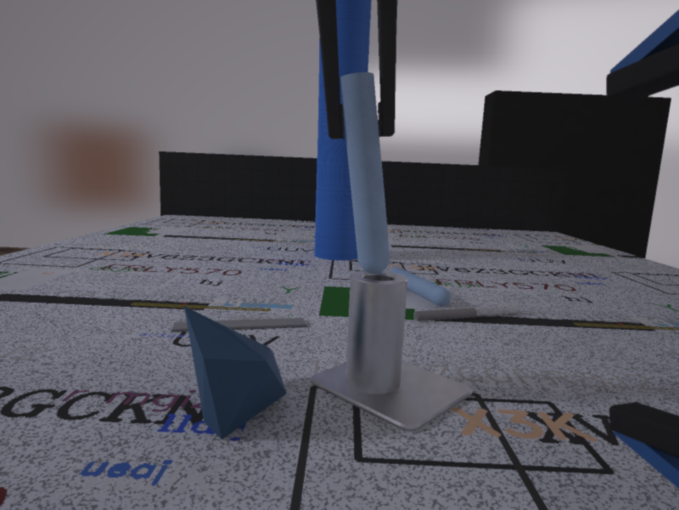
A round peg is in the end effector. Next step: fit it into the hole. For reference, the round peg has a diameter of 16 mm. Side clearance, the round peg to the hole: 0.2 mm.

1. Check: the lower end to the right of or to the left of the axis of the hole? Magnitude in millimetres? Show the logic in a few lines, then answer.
Lower end at [375, 273], hole at [379, 276]
Gap along the axis ≈ 1.9 mm
Pushed straight in, it lands at [375, 276]
Its miss has a component of 4.0 px left
Scale that way ≈ 1.98 px/mm
Offset = 4.0 / 1.98 = 2.0 mm
Answer: 2.0 mm left

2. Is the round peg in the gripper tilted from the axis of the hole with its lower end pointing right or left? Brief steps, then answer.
Lower end at [375, 273]
50 mm back along its center line: [365, 173]
If it were straight, that would be at [381, 172]
The difference has a component of 15.1 px left
At about 2.06 px/mm, that's 15.1 / 2.06 = 7.3 mm
Its back end leans asin(7.3 / 50) = 8° that way, so its lower end points right
Answer: Right
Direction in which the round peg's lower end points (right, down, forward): [0.10, 0.98, 0.17]
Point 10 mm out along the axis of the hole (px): [380, 257]
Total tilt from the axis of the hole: 8 degrees
